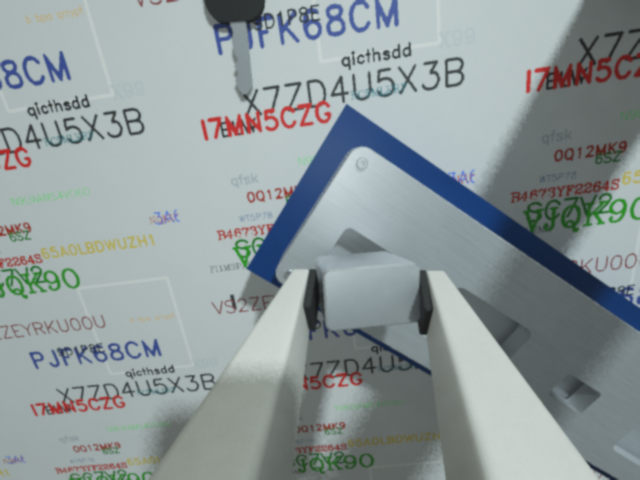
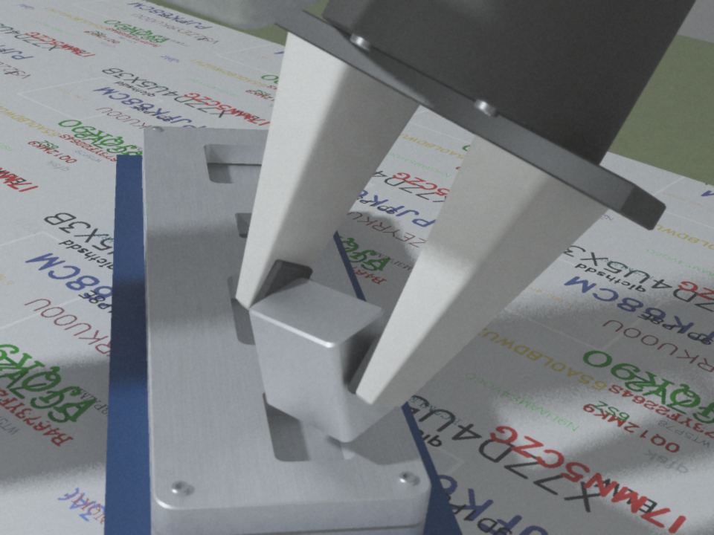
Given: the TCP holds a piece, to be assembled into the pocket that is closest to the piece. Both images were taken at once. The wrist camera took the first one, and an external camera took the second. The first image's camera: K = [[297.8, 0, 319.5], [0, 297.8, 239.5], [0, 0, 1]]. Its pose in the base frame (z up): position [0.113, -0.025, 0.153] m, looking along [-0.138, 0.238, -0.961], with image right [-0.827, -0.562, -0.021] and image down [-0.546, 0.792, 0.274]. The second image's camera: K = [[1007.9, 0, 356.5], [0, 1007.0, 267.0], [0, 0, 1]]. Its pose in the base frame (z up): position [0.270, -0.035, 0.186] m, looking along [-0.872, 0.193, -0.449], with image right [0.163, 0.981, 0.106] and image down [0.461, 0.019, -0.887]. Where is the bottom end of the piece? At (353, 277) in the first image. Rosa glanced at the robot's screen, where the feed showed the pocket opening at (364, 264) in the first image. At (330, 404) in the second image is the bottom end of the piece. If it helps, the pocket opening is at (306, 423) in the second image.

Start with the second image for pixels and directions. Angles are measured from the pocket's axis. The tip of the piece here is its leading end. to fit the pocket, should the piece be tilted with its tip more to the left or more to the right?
left
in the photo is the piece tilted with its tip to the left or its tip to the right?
right
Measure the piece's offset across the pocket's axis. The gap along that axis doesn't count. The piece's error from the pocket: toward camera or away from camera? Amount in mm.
Toward camera, 1.8 mm.
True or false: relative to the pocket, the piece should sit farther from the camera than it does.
True
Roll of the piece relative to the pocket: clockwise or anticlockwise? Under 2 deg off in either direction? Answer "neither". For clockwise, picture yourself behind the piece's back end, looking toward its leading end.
anticlockwise
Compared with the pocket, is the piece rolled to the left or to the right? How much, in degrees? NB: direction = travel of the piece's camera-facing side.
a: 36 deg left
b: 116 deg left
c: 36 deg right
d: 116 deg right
c
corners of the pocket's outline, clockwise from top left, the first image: (347, 225), (408, 264), (380, 300), (320, 264)
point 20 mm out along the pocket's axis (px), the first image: (372, 286)
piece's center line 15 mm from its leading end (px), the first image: (363, 287)
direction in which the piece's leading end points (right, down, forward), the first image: [-0.10, -0.09, 0.99]
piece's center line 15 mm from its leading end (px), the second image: (322, 350)
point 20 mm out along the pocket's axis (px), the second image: (314, 350)
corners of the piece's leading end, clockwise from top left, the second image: (267, 402), (315, 369), (396, 406), (347, 444)
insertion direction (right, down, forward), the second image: [-0.11, 0.89, 0.45]
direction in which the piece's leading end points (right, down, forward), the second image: [0.12, 0.87, 0.49]
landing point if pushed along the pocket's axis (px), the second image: (327, 430)
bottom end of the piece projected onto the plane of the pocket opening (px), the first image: (351, 269)
